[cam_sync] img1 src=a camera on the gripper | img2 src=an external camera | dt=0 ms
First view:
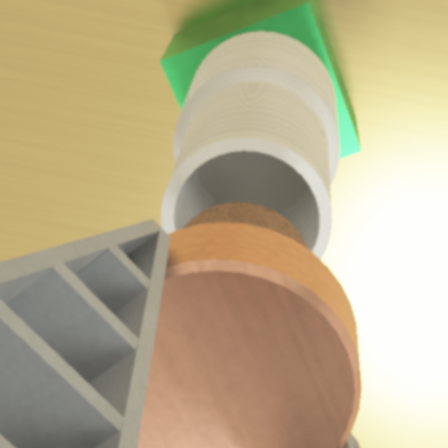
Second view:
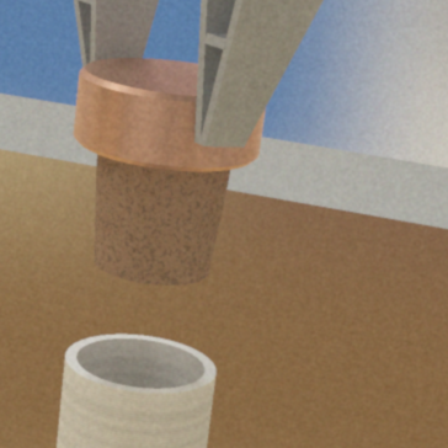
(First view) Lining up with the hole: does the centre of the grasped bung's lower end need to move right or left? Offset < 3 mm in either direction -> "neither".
neither
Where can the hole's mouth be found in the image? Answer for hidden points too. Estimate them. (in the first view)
[246, 221]
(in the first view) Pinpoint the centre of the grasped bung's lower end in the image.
[240, 269]
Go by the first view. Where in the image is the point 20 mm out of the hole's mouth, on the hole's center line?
[240, 267]
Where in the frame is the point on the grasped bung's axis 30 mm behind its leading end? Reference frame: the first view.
[226, 361]
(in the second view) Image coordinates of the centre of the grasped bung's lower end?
[151, 265]
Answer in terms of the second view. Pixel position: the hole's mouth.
[140, 362]
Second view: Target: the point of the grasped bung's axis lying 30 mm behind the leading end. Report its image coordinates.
[168, 118]
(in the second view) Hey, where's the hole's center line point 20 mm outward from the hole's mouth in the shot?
[151, 268]
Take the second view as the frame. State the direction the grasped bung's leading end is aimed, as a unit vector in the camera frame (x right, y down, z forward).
[-0.10, 0.95, 0.29]
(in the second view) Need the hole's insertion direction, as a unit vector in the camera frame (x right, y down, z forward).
[-0.09, 0.95, 0.29]
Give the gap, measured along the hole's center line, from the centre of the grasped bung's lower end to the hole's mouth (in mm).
20.6 mm
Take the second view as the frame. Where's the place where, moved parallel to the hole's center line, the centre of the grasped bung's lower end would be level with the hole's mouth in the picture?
[140, 362]
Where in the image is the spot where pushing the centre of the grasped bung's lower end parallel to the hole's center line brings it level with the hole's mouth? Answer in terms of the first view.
[247, 222]
